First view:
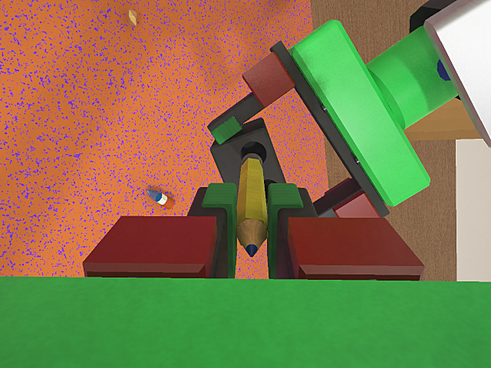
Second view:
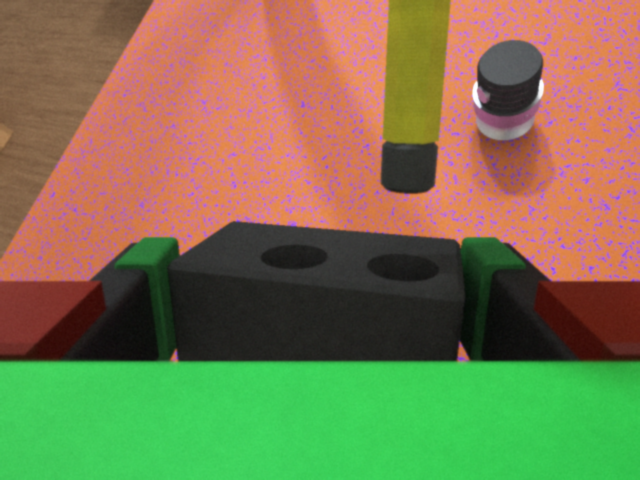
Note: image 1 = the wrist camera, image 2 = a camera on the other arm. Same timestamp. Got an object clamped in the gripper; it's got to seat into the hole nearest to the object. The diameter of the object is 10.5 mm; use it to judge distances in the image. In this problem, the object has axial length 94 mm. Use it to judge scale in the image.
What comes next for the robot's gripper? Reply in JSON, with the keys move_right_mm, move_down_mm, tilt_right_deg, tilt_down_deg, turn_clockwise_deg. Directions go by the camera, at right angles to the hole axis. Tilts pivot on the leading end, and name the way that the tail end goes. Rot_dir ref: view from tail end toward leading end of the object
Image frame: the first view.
{"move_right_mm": 0.7, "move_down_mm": -0.5, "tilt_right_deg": 0, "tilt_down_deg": 0, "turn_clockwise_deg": 0}
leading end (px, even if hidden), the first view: (252, 162)
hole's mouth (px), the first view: (253, 154)
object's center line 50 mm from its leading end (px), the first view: (251, 196)
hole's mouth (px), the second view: (402, 266)
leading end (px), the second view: (407, 188)
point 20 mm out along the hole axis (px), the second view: (409, 169)
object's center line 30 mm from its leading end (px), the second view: (418, 19)
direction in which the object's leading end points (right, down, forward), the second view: [0.00, 0.94, 0.33]
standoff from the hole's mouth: 1.6 cm
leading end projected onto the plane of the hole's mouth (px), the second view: (402, 265)
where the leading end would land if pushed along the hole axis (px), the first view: (252, 155)
